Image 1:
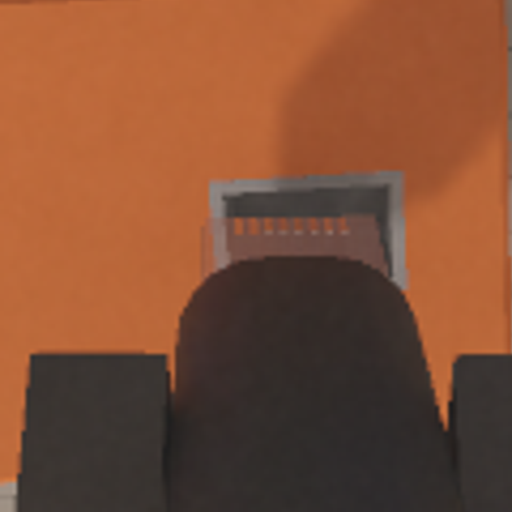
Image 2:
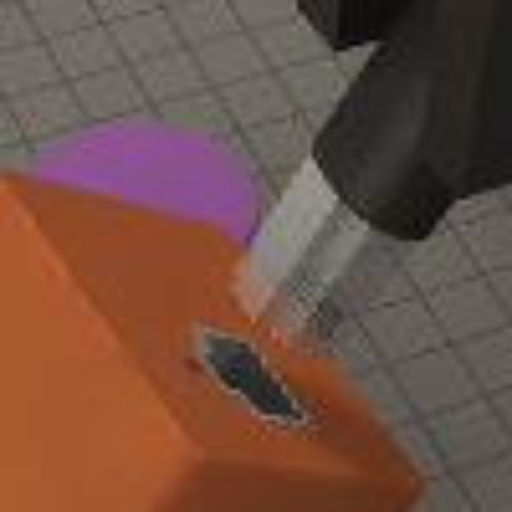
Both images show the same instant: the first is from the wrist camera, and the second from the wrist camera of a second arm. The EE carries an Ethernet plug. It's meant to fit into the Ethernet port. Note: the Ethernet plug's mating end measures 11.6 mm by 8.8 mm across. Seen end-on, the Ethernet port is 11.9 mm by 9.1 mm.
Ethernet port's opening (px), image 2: (251, 376)
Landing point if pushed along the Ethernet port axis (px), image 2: (244, 367)

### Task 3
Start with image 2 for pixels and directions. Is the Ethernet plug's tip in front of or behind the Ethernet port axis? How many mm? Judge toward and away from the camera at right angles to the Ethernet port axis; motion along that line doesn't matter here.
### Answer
Behind, 0.9 mm

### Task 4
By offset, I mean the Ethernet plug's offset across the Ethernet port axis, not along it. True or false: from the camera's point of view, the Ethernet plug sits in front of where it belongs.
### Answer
False
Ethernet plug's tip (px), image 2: (282, 315)
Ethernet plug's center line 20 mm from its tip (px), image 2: (398, 149)
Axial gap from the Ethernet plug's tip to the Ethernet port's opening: 6.7 mm
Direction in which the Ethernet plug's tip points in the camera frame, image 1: [-0.06, -0.45, 0.89]

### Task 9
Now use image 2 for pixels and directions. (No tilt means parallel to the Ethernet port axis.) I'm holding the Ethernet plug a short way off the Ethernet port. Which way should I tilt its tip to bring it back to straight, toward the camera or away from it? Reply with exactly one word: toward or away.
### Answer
toward

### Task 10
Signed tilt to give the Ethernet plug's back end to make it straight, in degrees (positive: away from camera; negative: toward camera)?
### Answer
+3.4°
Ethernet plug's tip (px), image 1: (289, 262)

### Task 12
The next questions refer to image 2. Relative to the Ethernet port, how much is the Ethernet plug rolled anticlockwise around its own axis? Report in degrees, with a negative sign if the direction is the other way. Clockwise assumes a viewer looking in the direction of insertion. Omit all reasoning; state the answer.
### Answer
-3.7

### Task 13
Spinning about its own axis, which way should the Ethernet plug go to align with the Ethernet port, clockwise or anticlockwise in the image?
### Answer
It should go anticlockwise.
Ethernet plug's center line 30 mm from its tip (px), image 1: (307, 441)
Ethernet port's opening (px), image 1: (308, 236)
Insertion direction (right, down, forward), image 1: [-0.03, -0.41, 0.91]
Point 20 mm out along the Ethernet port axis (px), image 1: (312, 321)
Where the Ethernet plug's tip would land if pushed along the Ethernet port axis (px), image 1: (289, 236)
